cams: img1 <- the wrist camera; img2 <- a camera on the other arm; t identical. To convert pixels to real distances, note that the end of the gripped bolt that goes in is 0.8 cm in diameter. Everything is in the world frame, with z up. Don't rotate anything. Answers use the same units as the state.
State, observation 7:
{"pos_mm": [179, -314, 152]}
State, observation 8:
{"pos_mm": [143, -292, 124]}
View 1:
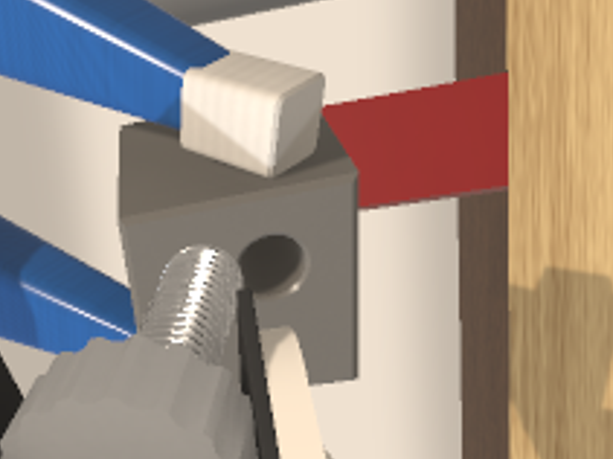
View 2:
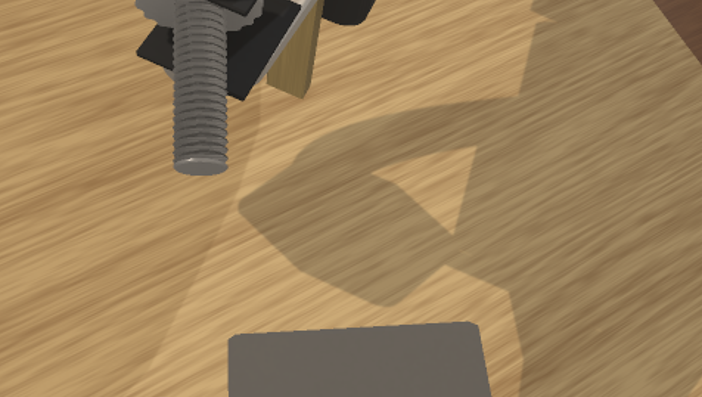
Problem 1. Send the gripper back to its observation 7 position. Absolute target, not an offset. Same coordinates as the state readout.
[179, -314, 152]
